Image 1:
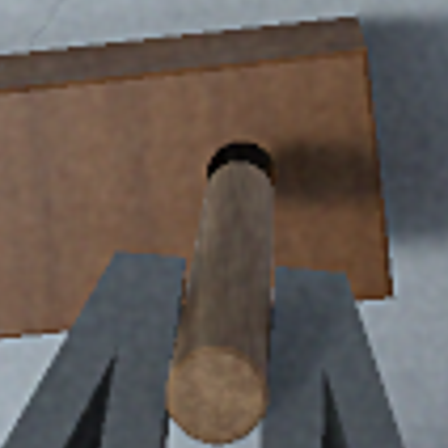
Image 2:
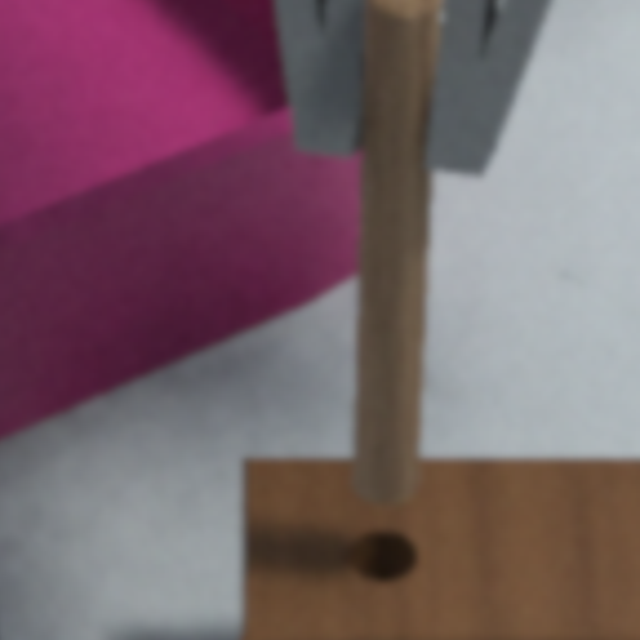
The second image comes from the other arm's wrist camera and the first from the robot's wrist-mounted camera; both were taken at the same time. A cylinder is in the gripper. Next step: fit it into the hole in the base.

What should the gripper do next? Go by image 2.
It's lined up and straight, so guide it straight in.
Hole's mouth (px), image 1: [241, 175]
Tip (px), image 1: [239, 195]
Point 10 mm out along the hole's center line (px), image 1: [237, 207]
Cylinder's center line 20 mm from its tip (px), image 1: [230, 274]
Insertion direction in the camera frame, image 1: [0.02, -0.10, 0.99]
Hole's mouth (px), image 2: [383, 556]
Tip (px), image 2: [385, 484]
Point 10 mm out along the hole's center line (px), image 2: [387, 450]
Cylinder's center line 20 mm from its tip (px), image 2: [394, 256]
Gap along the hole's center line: 0.70 cm
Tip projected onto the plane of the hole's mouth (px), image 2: [382, 557]
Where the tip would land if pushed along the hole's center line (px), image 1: [241, 173]
